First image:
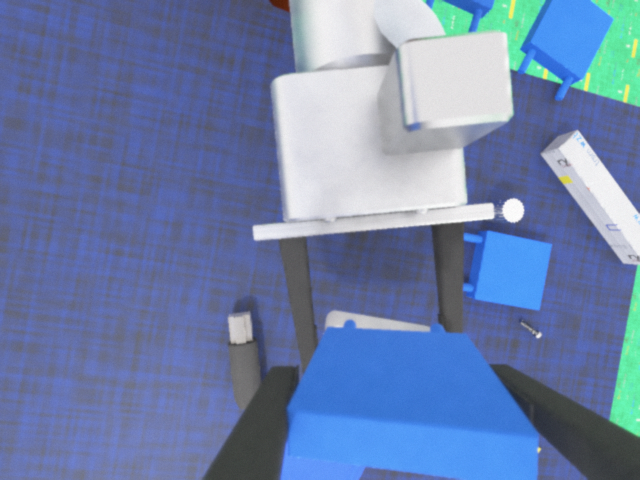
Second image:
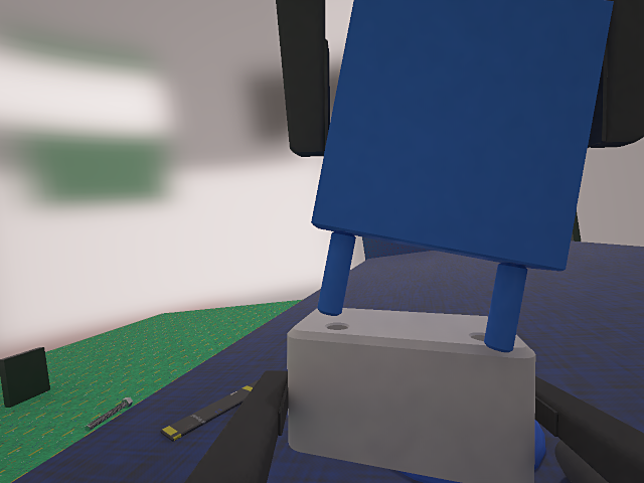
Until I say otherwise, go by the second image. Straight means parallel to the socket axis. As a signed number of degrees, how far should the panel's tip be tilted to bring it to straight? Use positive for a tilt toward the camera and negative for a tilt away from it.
-5°
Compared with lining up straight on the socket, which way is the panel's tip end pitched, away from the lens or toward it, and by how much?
Toward the lens, 5°
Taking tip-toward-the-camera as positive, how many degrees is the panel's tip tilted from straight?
5 degrees
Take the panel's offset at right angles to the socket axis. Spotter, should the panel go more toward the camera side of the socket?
No
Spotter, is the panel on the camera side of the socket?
Yes
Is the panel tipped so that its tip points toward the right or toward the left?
Its tip points toward the left.
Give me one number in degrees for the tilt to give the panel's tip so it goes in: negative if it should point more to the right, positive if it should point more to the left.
-10°
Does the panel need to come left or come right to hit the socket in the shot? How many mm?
Left, 0.9 mm
